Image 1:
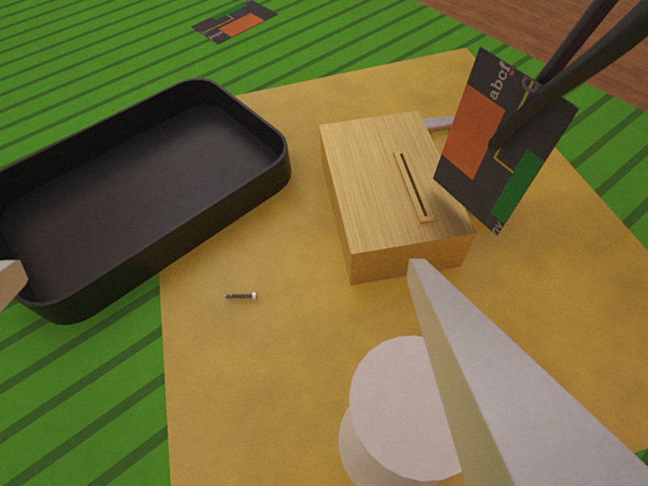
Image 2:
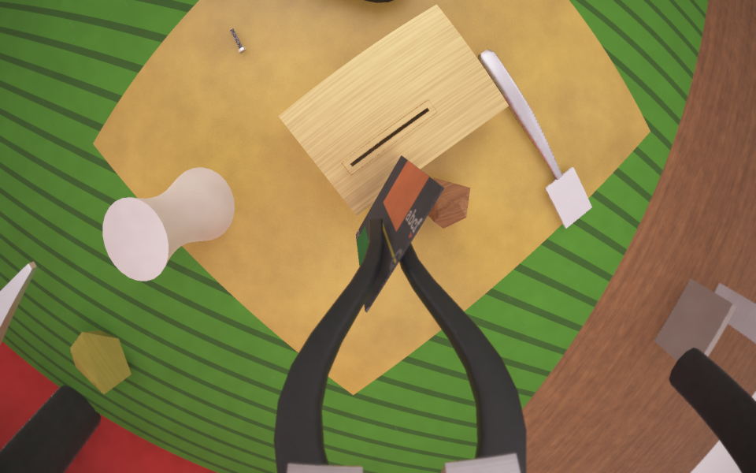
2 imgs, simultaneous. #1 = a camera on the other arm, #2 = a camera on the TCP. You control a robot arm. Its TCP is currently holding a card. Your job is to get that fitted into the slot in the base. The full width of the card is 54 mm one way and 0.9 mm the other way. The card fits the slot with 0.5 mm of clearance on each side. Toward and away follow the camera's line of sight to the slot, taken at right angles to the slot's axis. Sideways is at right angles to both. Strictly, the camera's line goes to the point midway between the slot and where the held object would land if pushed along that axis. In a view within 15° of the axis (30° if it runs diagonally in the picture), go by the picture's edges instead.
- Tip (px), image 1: [463, 205]
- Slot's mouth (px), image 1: [413, 182]
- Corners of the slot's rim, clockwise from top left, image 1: [399, 153], [402, 153], [427, 215], [424, 215]
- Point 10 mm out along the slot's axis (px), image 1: [415, 171]
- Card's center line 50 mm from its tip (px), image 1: [494, 140]
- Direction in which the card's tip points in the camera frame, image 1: [-0.03, 0.58, 0.81]
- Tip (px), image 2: [378, 195]
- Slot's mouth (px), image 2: [389, 136]
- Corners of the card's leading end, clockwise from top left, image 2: [399, 157], [401, 158], [358, 233], [356, 232]
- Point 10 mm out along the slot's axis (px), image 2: [391, 137]
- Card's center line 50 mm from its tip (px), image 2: [389, 222]
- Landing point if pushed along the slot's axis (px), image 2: [378, 195]
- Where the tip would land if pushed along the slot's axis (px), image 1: [462, 207]
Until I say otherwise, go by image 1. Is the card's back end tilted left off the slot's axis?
No
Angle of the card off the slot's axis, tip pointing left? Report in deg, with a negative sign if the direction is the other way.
+4
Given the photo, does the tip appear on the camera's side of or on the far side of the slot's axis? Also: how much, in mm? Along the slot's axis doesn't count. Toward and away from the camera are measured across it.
Camera's side, 10.2 mm
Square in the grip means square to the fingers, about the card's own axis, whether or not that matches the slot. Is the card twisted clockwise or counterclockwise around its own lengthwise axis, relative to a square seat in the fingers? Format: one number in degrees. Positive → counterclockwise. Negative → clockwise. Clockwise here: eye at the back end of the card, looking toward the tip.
-31
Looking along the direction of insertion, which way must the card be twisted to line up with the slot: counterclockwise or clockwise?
clockwise
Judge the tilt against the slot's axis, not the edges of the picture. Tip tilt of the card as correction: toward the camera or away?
As correction, the tip should be tilted 3° away from the camera.
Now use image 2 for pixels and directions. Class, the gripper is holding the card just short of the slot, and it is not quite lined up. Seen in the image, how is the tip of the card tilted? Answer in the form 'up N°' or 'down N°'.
up 3°
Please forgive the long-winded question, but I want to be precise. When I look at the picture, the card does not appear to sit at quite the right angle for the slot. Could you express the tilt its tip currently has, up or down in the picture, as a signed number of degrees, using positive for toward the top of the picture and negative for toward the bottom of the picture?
+3°
